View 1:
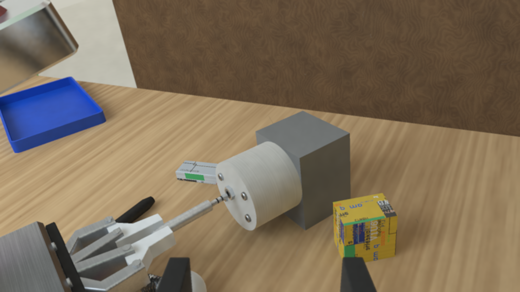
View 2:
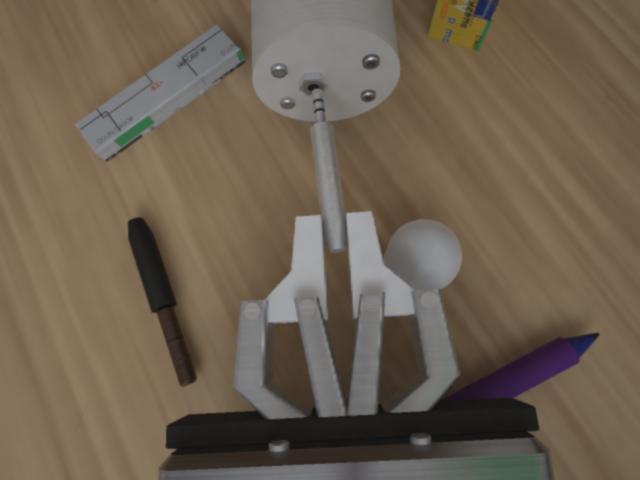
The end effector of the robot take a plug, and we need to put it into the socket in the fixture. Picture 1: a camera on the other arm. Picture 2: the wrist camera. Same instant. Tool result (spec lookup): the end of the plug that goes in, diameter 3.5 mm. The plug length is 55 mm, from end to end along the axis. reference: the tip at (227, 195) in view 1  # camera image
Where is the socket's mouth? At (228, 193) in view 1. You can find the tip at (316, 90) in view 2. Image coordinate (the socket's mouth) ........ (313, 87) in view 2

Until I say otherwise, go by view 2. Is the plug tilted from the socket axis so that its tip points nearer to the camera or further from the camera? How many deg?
0°
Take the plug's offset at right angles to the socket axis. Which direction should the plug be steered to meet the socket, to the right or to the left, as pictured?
It should be steered to the left.
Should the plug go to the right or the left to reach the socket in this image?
The left
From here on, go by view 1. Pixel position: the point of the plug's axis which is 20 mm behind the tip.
(201, 209)
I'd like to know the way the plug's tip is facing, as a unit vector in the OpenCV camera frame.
[0.78, -0.41, 0.48]
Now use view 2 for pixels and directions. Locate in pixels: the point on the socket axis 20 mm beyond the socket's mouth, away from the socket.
(316, 141)
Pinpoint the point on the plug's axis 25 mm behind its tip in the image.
(325, 158)
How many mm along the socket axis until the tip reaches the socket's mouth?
1.2 mm
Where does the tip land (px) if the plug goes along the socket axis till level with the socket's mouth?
(316, 87)
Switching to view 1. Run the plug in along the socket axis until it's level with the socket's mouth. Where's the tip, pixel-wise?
(228, 194)
